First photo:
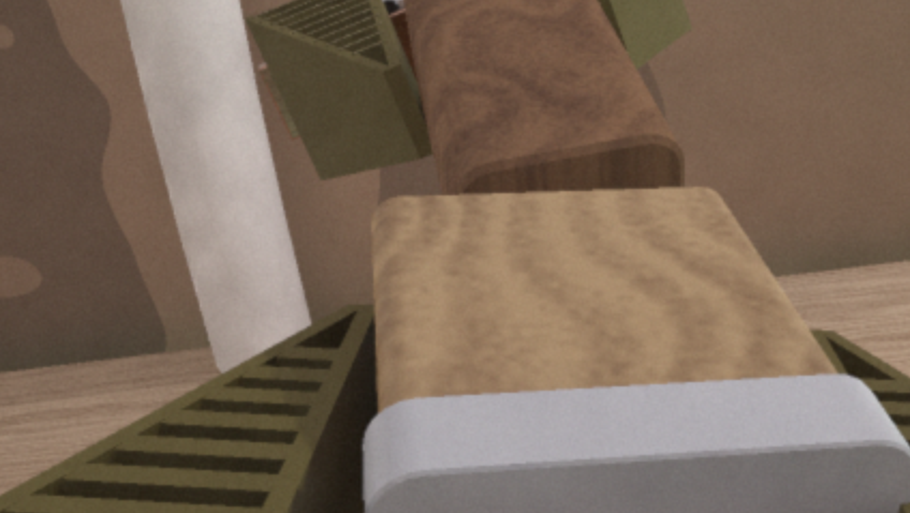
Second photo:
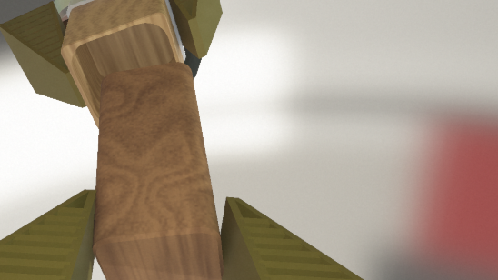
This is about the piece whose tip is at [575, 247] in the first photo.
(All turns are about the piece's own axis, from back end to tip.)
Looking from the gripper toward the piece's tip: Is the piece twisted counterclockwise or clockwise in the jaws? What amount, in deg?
counterclockwise, 12 deg
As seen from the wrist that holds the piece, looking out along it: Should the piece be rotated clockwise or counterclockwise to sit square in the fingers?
clockwise
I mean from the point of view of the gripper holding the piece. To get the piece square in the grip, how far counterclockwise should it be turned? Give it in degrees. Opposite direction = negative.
-12
